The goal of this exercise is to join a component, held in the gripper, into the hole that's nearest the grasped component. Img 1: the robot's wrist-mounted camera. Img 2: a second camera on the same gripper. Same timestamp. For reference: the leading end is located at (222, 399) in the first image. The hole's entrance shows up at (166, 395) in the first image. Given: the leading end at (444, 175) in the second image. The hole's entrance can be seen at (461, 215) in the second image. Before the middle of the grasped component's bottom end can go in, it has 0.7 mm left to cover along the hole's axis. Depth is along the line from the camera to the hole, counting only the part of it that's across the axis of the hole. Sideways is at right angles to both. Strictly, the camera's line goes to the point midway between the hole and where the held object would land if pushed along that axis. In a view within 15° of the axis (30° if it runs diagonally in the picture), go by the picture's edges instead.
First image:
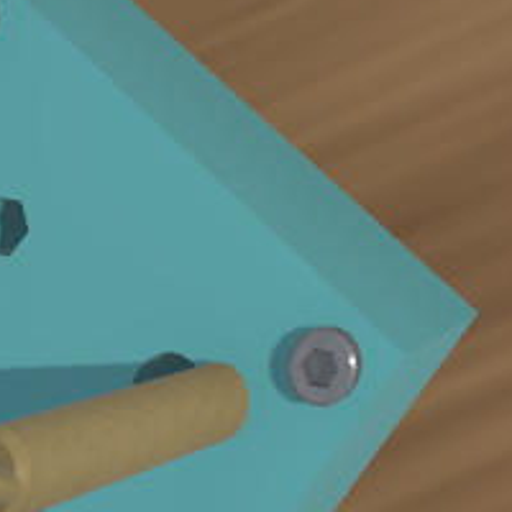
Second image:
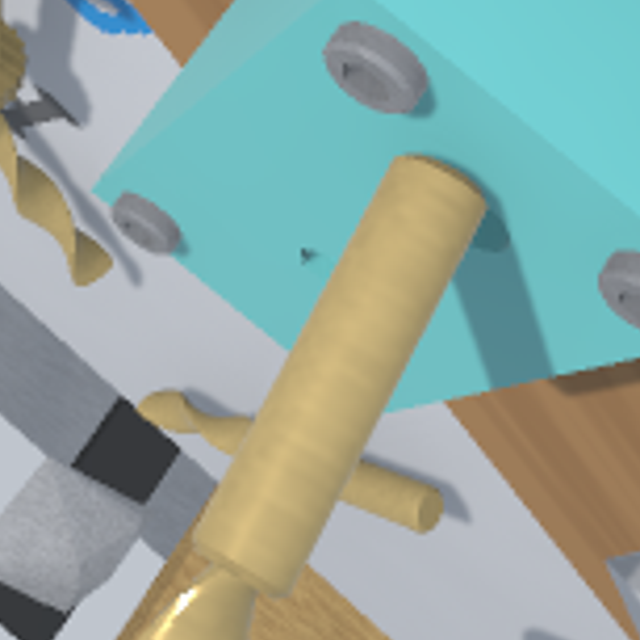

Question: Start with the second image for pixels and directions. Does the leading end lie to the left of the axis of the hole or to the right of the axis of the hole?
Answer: Left
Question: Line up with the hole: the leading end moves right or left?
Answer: Right
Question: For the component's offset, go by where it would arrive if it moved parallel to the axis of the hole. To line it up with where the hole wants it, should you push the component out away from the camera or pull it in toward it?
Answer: Push out
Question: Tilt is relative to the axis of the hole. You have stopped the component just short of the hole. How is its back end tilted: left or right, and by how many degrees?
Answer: Right, 5°
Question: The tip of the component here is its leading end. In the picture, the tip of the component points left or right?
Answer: left
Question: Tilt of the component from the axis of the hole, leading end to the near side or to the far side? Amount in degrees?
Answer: Near side, 11°
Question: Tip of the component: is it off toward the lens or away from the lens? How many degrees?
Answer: Toward the lens, 11°
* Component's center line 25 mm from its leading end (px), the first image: (25, 465)
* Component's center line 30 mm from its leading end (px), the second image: (226, 592)
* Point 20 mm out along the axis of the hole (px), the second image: (308, 455)
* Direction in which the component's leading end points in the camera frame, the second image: [0.50, -0.82, 0.28]
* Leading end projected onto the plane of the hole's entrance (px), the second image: (449, 166)
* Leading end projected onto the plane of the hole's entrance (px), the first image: (225, 398)
